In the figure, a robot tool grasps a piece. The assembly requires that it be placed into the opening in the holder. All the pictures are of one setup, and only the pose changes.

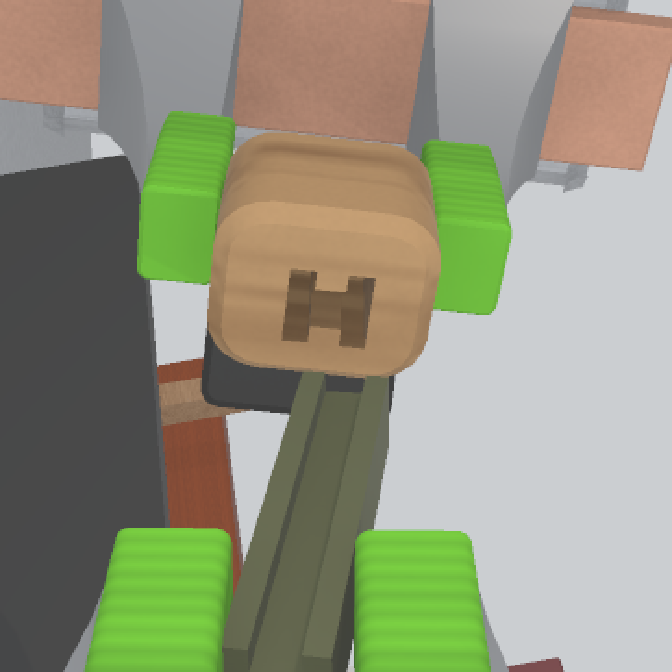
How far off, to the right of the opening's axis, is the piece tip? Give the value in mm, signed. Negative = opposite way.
+1.9
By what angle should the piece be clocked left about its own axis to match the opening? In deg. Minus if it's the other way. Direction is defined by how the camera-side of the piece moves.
-8
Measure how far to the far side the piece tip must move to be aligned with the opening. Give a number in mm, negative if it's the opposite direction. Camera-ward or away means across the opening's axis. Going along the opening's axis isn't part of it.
-2.9
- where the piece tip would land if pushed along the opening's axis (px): [346, 334]
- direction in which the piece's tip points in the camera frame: [0.17, -0.46, 0.87]
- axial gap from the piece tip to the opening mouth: 12.3 mm

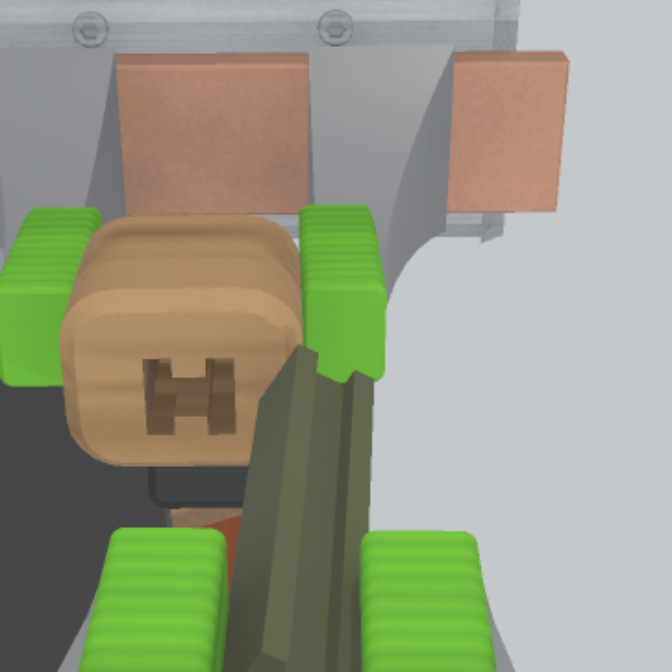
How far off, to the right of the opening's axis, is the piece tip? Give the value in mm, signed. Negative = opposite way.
+11.6
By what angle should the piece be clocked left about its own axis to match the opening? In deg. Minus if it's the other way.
+28
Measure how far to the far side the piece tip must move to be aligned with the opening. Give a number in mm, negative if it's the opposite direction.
+2.4
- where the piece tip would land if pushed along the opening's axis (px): [315, 379]
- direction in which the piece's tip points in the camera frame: [0.07, -0.54, 0.84]
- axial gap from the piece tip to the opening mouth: 1.8 mm

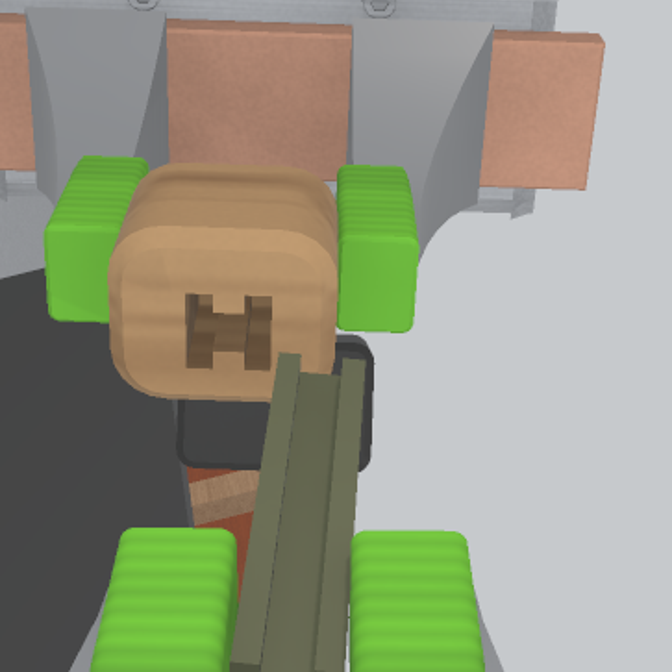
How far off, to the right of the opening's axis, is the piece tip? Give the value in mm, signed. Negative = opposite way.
+9.0
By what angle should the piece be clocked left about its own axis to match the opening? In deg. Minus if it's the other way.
+2
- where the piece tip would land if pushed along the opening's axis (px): [320, 336]
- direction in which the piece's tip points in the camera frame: [0.08, -0.54, 0.84]
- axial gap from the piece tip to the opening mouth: 9.5 mm

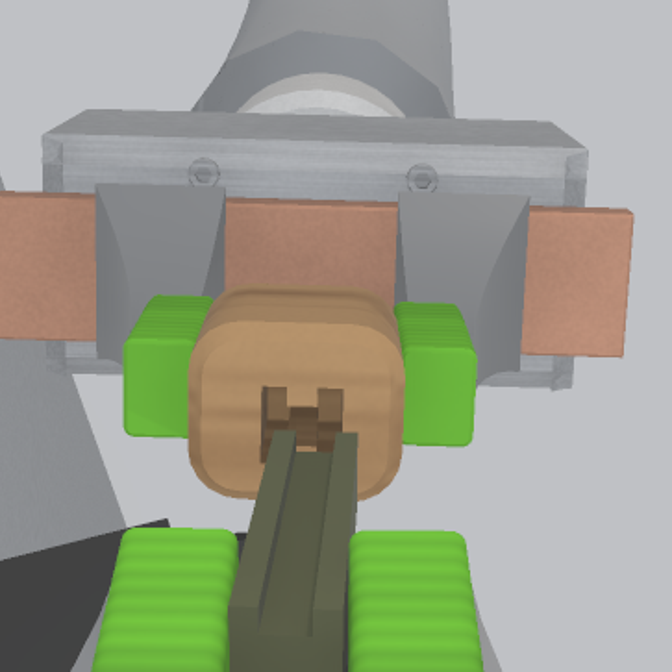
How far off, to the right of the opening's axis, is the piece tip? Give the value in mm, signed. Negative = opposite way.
+1.7
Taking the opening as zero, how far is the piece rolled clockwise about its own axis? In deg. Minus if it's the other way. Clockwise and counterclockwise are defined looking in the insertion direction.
-1
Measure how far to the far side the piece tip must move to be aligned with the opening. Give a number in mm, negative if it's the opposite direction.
+0.2
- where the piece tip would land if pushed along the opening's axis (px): [318, 425]
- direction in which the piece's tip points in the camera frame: [0.07, -0.20, 0.98]
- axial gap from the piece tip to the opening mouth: 12.0 mm

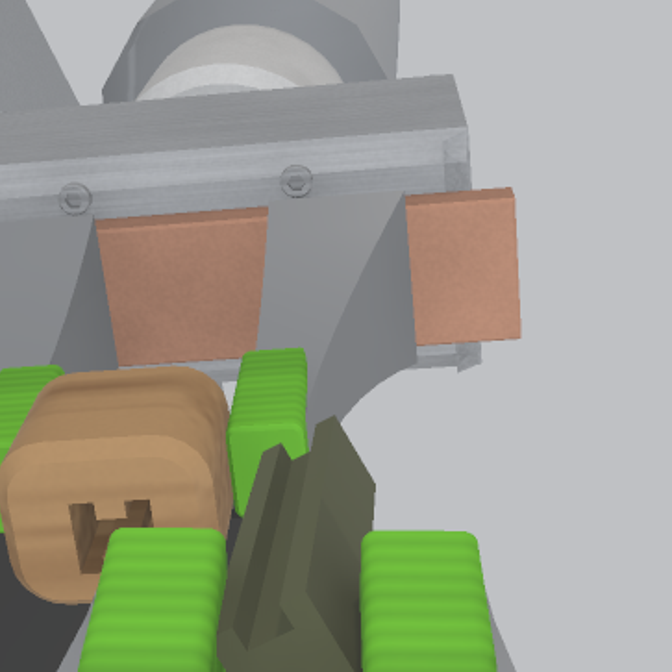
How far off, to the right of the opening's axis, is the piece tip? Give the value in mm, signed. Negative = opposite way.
+18.1
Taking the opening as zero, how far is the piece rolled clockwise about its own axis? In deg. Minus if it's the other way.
-25
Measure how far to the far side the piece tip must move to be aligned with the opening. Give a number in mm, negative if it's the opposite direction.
+16.5
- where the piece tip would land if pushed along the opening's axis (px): [321, 434]
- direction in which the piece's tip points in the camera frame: [0.08, -0.21, 0.97]
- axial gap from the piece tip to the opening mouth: 6.4 mm

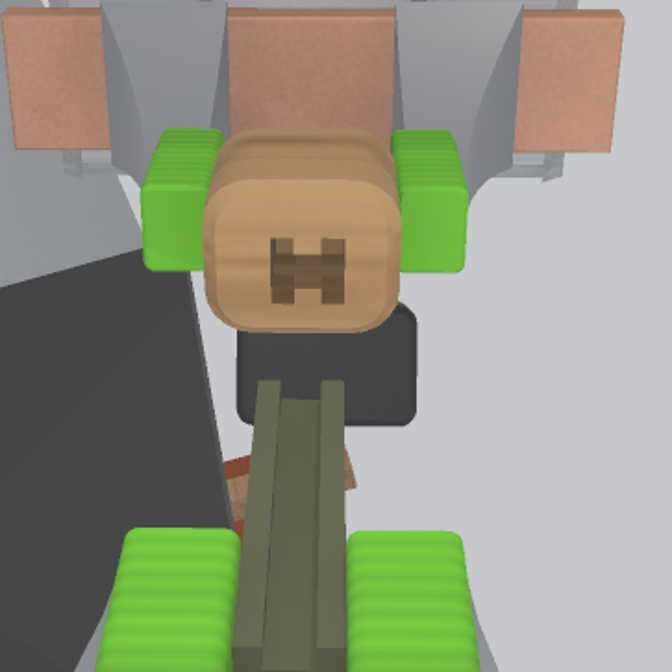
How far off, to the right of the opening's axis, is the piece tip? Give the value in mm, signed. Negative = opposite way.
0.0
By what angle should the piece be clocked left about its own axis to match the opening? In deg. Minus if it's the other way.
0
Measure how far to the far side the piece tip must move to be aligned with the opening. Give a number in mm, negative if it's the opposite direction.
0.0
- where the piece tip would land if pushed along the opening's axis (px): [307, 271]
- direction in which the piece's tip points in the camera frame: [0.02, -0.43, 0.90]
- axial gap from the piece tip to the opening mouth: 29.2 mm

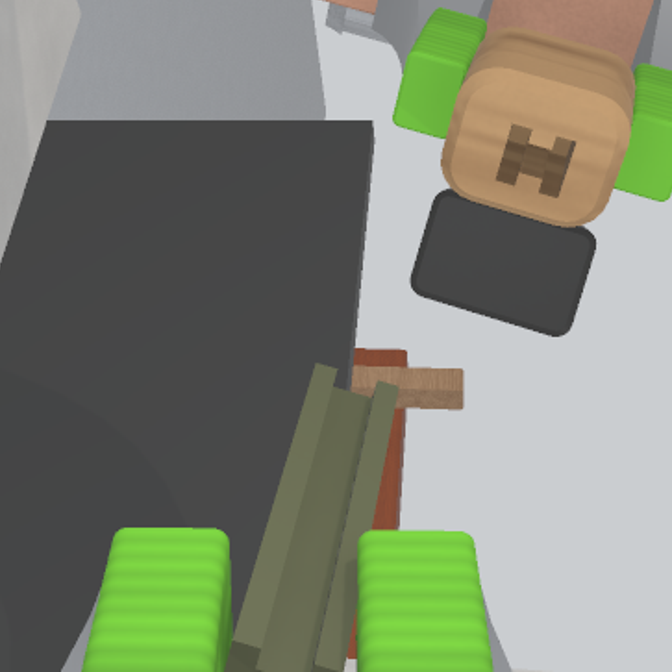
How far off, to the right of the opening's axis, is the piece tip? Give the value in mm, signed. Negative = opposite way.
-10.8
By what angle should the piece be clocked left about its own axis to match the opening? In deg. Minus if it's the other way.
+1
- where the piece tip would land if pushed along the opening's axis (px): [450, 151]
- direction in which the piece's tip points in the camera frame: [0.17, -0.47, 0.87]
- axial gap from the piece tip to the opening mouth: 57.7 mm
